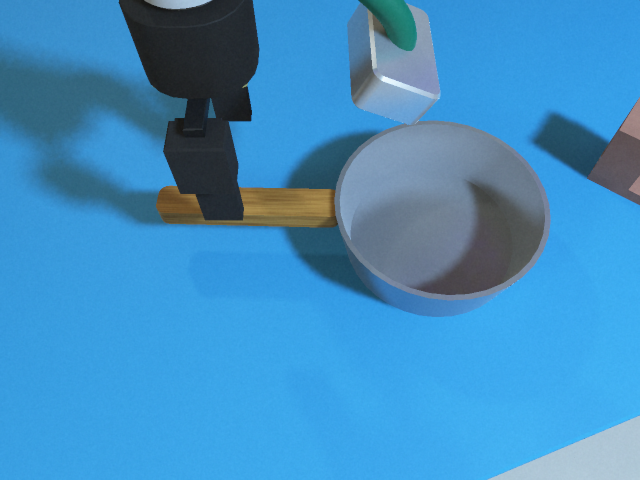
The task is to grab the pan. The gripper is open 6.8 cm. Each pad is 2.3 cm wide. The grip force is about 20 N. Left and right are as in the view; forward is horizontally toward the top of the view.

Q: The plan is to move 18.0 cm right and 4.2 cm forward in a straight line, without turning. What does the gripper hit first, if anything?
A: Nothing
